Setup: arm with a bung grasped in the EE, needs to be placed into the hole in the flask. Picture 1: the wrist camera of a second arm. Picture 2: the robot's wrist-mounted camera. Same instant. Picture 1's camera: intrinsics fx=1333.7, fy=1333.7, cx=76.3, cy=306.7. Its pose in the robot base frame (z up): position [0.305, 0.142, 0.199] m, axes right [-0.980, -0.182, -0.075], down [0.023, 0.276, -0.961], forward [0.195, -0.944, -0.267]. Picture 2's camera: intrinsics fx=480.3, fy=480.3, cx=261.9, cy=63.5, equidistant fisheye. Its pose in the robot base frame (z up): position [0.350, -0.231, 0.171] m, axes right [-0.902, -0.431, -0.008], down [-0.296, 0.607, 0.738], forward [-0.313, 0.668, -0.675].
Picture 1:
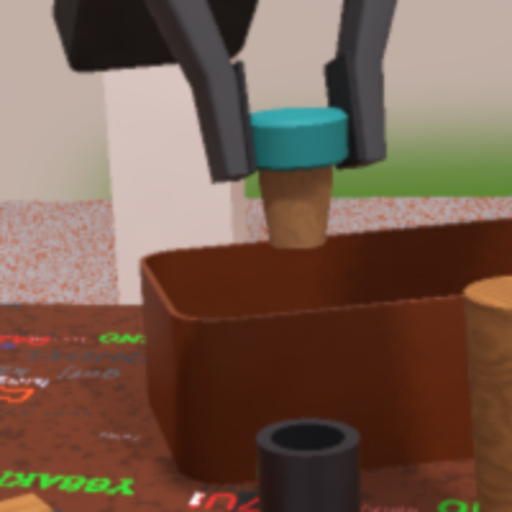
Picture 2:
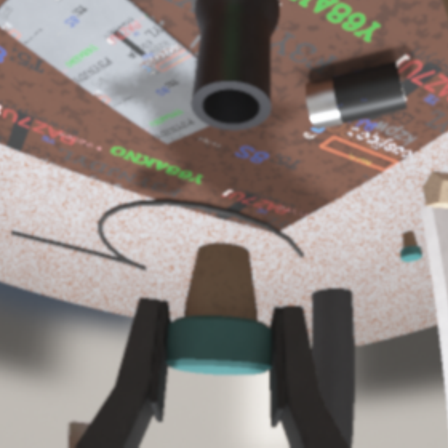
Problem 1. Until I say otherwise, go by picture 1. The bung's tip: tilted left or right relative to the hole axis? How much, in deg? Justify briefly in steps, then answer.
Tip at (297, 242)
20 mm back along its center line: (294, 147)
If it were straight, that would be at (294, 147)
The difference has a component of 0.0 px left
At about 4.92 px/mm, that's 0.0 / 4.92 = 0.0 mm
Its tail end leans asin(0.0 / 20) = 0° that way
Final answer: 0°
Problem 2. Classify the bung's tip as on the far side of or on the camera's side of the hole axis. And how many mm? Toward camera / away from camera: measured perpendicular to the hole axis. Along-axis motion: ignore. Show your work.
Picture 1: tip at (297, 242), hole at (307, 436)
Picture 2: tip at (223, 251), hole at (231, 107)
Let g be the gap along the axis, d the offset away from picture 1's camera, and s the offset to the right in picture 1
s ≈ -0.8 mm
In picture 1 it looks 40.7 mm out along the axis: 0.93 g + 0.37 d = 40.7
In picture 2 it looks 32.4 mm out along the axis: 0.8 g - 0.57 d + 0.19 s = 32.4
Solving: g = 42.7 mm, d = 2.8 mm
Final answer: 2.8 mm to the far side
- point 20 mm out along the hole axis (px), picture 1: (304, 349)
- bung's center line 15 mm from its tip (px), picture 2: (220, 316)
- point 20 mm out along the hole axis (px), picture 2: (227, 170)
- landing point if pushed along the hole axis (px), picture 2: (231, 101)
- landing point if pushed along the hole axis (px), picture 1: (303, 432)
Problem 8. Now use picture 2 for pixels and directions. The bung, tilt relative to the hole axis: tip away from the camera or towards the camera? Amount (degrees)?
0°
